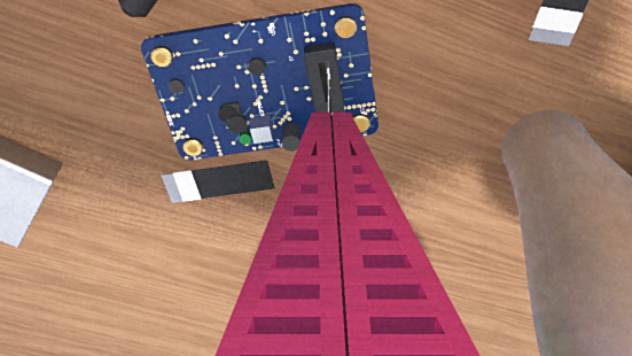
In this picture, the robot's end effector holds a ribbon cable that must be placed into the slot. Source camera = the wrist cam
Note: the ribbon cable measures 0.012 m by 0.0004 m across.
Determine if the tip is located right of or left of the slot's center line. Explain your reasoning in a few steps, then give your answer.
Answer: Tip at [328, 80], slot at [324, 83]
Gap along the axis ≈ 1.8 mm
Pushed straight in, it lands at [328, 77]
Its miss has a component of 3.7 px right
Scale that way ≈ 3.59 px/mm
Offset = 3.7 / 3.59 = 1.0 mm
So: Right

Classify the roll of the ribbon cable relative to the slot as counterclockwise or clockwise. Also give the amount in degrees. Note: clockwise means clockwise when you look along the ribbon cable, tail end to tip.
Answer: Clockwise, 7 degrees

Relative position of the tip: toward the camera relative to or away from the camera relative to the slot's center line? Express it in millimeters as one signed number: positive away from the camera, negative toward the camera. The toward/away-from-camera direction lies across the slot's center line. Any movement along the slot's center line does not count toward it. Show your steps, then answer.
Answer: Tip at [328, 80], slot at [324, 83]
Gap along the axis ≈ 1.8 mm
Pushed straight in, it lands at [328, 77]
Its miss has a component of 6.5 px toward the camera
Scale that way ≈ 3.13 px/mm
Offset = 6.5 / 3.13 = 2.1 mm
So: -2.1
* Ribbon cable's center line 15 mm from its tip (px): [330, 109]
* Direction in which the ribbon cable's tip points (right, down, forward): [0.00, -0.56, 0.83]
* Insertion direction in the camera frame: [0.00, -0.56, 0.83]
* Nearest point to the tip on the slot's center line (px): [325, 87]
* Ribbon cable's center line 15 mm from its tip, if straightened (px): [330, 109]
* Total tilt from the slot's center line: 0 degrees
